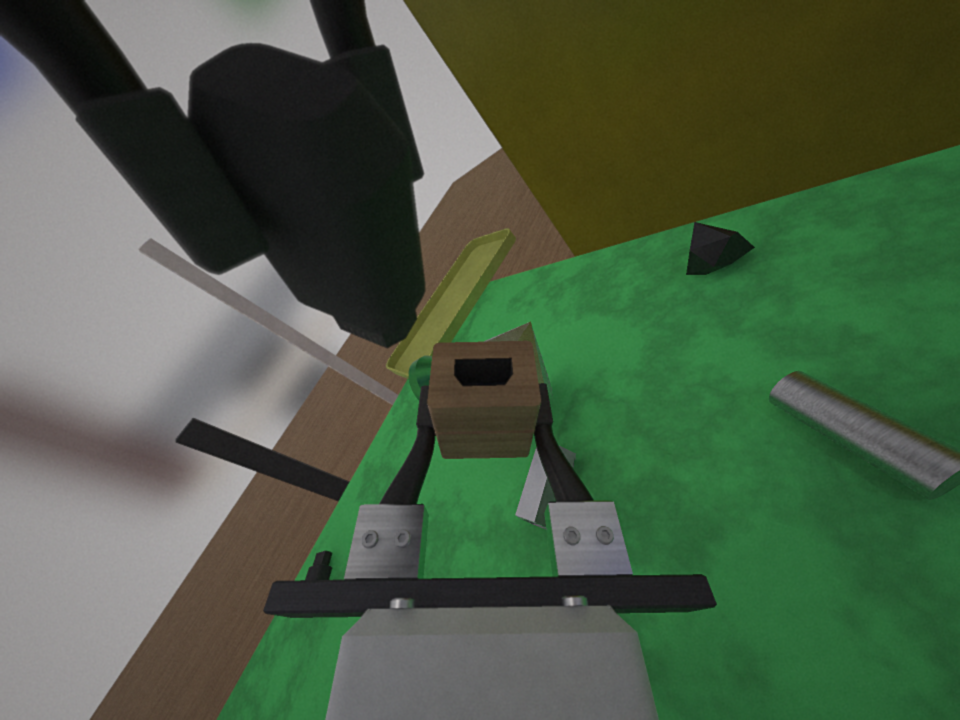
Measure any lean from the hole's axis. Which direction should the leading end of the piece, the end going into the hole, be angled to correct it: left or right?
right

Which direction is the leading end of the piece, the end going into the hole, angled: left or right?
left

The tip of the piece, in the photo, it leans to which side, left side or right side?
left

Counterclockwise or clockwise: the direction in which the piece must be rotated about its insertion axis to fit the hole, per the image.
counterclockwise

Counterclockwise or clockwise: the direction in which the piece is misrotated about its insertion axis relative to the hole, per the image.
clockwise

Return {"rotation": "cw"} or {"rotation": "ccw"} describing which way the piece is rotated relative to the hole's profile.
{"rotation": "cw"}

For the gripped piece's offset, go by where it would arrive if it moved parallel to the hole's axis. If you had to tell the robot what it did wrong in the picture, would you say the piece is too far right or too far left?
I'd say it's too far left.

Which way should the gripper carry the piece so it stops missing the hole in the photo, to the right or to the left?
It should carry it to the right.

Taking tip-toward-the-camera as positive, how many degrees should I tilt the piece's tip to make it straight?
15 degrees

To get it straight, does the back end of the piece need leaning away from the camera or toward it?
Away from the camera
